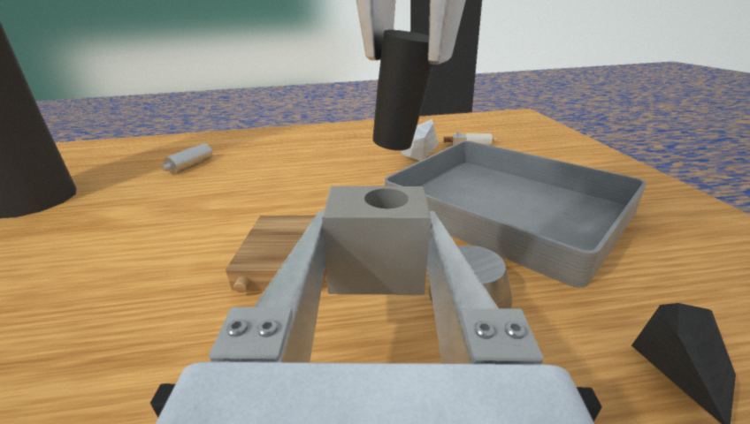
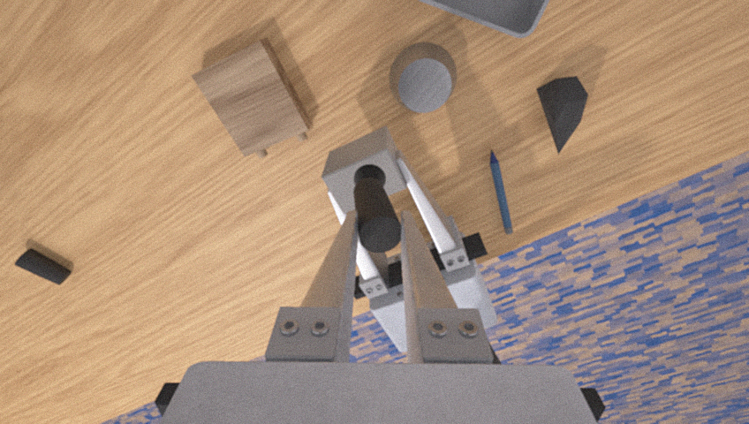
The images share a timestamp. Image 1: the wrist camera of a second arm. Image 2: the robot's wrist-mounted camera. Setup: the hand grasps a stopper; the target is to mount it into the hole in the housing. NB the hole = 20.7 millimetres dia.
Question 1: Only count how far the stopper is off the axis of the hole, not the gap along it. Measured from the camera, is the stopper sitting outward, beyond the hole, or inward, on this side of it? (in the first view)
Outward
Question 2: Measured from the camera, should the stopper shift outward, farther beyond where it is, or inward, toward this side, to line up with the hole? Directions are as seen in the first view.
Inward
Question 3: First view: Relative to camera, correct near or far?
Near
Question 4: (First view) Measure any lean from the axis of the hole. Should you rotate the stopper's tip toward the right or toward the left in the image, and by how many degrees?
Toward the right, 8.2°
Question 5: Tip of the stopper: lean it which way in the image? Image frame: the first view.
Right
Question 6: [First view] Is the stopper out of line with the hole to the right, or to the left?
right
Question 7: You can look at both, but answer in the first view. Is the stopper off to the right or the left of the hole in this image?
The right
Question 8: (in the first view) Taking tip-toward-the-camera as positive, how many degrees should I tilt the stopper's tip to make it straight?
4.9 degrees
